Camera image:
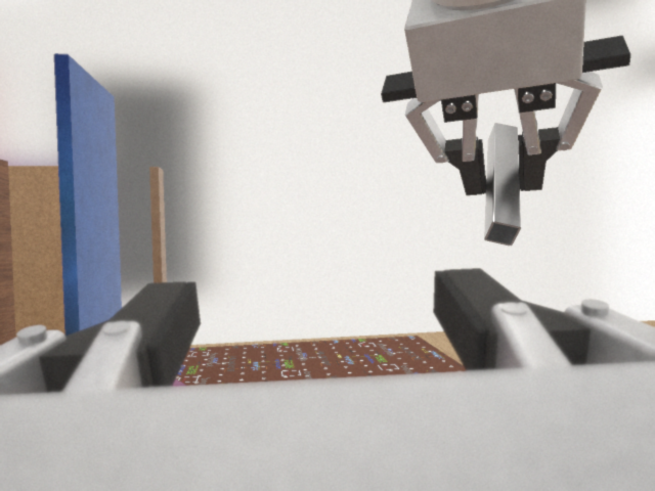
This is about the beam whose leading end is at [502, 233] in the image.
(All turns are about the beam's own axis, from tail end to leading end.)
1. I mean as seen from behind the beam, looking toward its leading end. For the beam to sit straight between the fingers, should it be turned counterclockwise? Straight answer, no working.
no
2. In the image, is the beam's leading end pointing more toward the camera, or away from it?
toward
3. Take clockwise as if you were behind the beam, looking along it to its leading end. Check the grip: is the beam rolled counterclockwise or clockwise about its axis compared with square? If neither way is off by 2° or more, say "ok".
counterclockwise
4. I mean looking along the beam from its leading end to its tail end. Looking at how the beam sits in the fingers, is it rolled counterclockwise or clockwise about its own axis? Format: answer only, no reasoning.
clockwise
